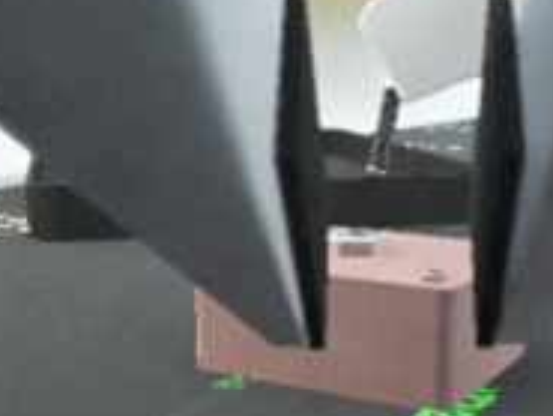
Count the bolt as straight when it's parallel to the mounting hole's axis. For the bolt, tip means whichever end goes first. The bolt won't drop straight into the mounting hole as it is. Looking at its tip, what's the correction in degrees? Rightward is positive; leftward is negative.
+11°

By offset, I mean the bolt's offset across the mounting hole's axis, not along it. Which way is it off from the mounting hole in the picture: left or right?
Right

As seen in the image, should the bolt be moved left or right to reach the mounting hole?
Left
